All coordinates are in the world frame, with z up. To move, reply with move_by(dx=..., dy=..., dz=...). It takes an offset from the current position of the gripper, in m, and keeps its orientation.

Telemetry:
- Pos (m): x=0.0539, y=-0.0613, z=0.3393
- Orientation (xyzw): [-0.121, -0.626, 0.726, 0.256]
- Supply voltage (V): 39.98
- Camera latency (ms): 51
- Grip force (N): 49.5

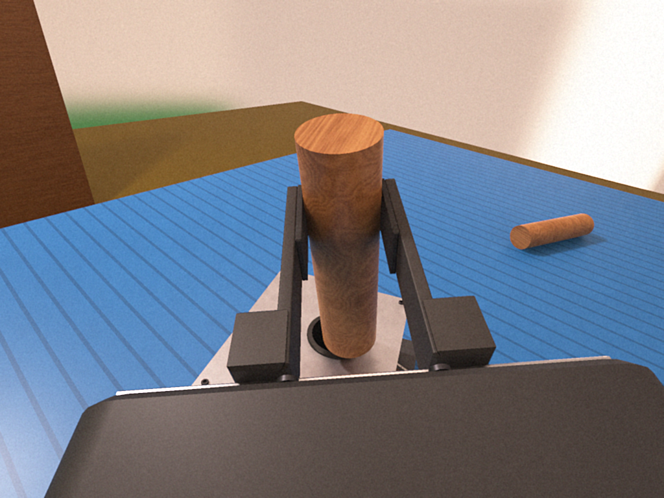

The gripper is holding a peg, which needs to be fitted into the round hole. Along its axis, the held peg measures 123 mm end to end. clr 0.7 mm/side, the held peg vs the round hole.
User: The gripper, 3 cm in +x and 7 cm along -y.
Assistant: move_by(dx=0.0300, dy=-0.0700, dz=0.0000)
